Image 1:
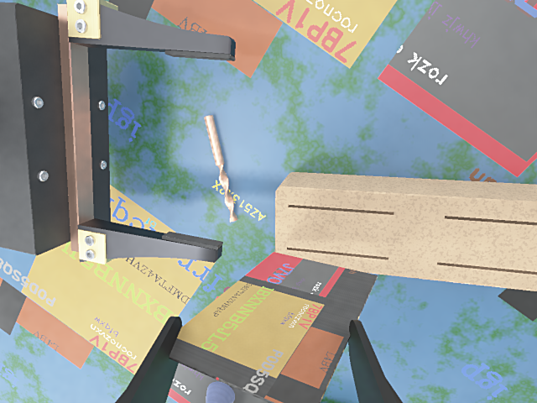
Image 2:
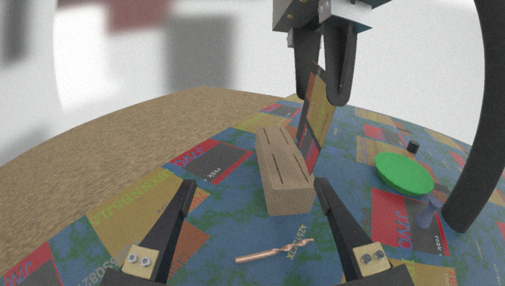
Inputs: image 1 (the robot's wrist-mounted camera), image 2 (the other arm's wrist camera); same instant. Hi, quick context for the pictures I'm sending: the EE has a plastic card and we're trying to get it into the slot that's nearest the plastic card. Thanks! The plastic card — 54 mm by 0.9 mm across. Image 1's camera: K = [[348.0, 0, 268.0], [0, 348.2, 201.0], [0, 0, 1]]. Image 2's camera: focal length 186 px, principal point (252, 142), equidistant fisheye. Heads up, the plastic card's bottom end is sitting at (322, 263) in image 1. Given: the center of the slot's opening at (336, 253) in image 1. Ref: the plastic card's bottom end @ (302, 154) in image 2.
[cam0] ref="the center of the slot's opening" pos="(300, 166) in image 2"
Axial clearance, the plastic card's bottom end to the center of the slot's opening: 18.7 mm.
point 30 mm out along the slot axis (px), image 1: (333, 281)
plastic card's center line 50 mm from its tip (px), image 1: (278, 316)
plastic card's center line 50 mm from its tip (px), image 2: (315, 111)
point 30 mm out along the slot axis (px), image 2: (304, 141)
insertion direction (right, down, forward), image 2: [-0.04, 0.89, 0.46]
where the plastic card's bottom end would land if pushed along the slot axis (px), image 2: (299, 169)
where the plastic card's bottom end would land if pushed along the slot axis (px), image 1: (324, 247)
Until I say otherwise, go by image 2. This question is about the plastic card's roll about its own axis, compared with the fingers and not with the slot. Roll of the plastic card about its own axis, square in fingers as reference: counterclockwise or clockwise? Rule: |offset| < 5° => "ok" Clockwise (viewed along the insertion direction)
ok
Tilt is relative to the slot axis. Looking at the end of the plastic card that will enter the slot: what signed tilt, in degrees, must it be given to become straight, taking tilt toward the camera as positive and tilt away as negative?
14°
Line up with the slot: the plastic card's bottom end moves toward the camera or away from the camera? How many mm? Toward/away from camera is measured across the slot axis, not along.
away, 6.8 mm
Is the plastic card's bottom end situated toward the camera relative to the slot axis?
yes
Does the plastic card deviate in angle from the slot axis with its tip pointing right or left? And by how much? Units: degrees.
left, 5°
